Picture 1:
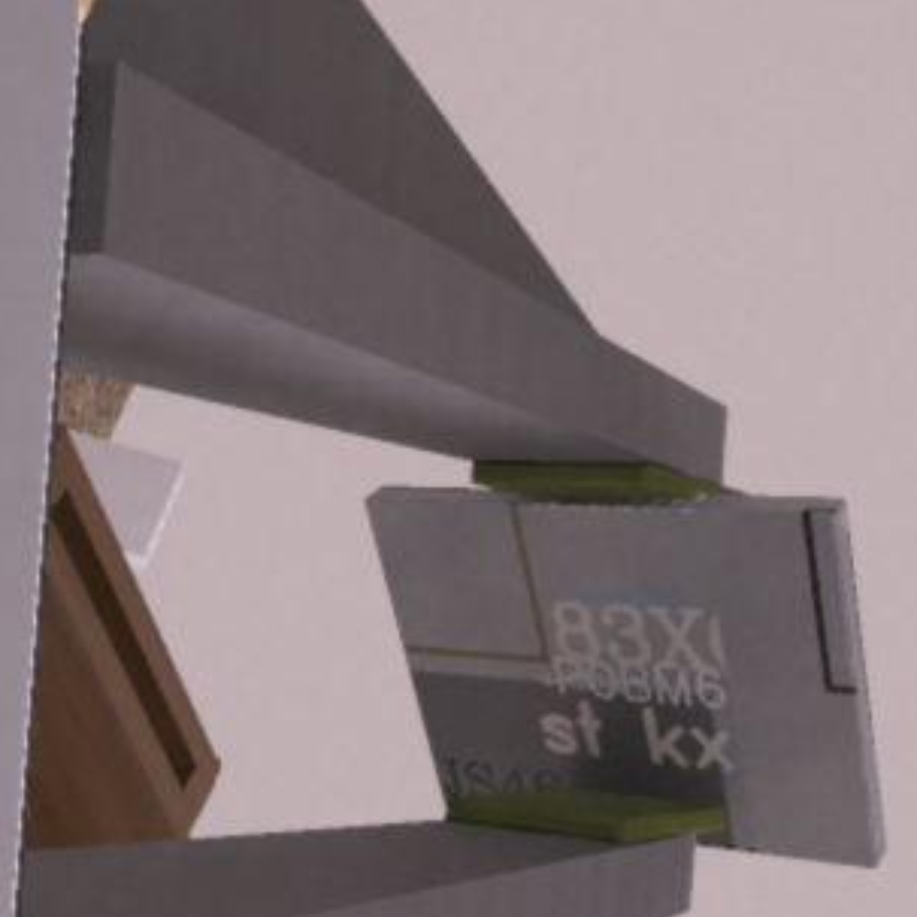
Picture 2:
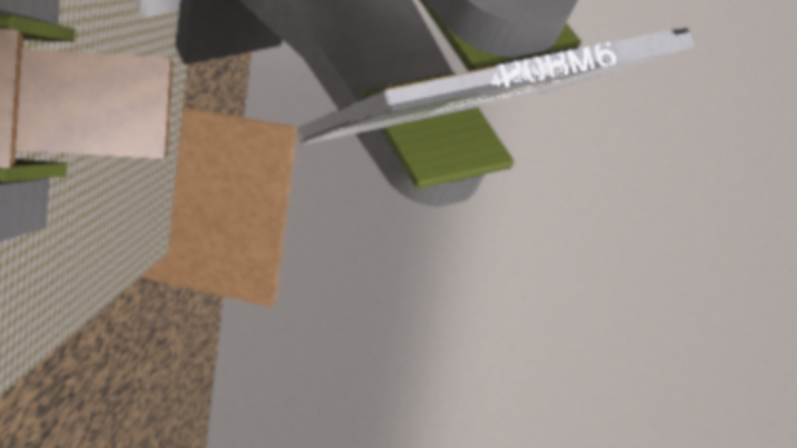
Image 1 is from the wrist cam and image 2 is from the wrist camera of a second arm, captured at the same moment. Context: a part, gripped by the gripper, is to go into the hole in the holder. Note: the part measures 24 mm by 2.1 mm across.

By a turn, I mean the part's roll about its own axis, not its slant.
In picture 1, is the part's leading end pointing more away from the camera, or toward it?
Away

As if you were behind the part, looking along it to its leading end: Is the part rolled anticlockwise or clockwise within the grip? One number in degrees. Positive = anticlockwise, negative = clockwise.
30
